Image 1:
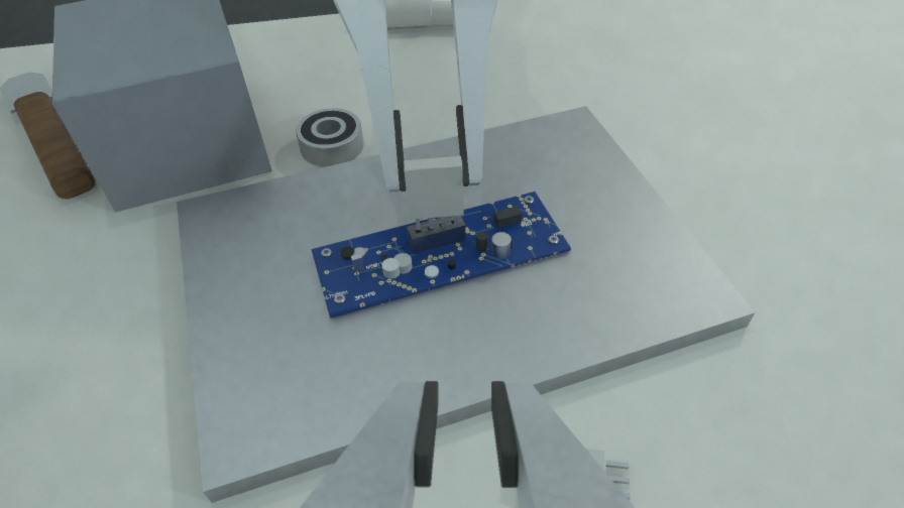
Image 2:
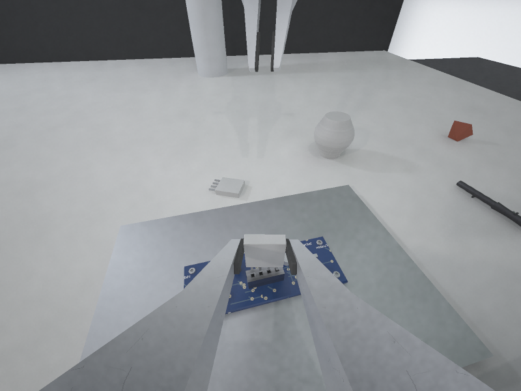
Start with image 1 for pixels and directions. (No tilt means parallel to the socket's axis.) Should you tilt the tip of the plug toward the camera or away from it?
away

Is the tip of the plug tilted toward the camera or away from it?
toward

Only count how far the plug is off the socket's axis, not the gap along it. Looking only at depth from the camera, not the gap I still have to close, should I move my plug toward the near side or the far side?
Toward the far side.

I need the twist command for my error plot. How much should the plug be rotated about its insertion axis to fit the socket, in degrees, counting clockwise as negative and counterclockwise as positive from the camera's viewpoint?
14.2°

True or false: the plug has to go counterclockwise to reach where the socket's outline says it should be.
True.

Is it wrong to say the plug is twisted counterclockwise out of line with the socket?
Yes
